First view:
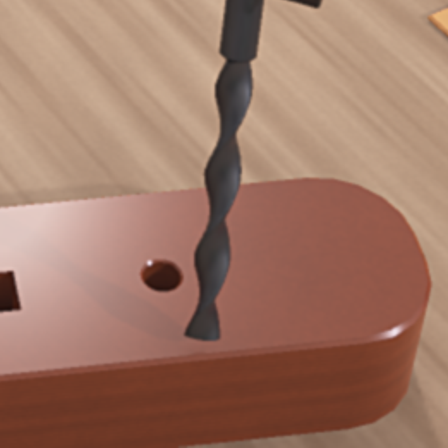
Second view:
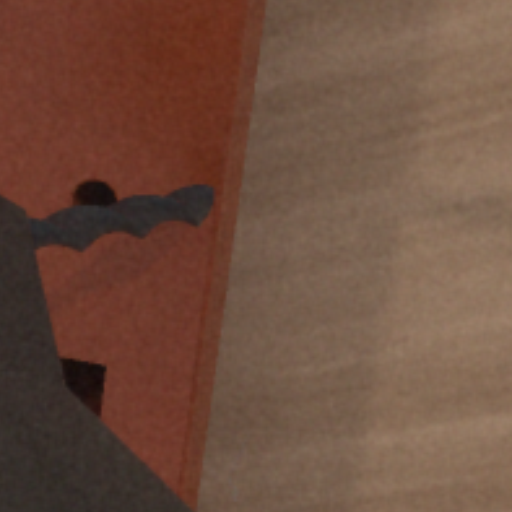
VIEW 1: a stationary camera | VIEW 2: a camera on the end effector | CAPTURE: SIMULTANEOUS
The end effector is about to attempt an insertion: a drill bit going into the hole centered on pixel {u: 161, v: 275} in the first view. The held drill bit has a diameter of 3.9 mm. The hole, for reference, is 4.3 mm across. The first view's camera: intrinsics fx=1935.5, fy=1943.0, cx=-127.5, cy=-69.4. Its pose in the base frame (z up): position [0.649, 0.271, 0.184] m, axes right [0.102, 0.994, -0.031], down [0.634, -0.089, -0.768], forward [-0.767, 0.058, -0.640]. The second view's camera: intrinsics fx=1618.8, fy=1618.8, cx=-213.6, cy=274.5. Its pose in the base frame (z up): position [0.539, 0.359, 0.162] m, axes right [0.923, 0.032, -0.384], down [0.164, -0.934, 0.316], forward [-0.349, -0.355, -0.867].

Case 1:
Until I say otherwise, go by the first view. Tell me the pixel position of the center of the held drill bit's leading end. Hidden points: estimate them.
[202, 336]
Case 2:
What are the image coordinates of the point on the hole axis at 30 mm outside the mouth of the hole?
[180, 81]
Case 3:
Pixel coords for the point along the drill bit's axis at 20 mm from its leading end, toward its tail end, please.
[223, 166]
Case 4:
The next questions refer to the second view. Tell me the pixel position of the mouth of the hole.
[94, 202]
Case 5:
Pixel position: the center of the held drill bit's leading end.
[203, 204]
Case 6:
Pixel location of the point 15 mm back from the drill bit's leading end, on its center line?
[117, 221]
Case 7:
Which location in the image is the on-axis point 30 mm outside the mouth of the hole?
[9, 309]
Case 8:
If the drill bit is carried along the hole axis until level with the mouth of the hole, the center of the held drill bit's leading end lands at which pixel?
[206, 199]
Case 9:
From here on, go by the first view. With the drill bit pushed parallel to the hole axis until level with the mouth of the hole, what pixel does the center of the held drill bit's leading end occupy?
[200, 347]
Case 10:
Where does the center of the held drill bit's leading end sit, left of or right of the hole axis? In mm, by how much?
5 mm right
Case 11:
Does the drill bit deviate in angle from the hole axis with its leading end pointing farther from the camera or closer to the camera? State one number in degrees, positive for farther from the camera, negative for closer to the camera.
-21
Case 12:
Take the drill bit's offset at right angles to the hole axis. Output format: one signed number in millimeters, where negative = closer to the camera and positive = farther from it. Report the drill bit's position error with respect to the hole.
-9
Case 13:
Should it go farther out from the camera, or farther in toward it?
Farther out from the camera, 9 mm.
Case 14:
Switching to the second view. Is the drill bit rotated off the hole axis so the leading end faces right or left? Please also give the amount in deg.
20° right
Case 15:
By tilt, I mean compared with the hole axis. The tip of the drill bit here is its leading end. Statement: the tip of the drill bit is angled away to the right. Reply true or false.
true
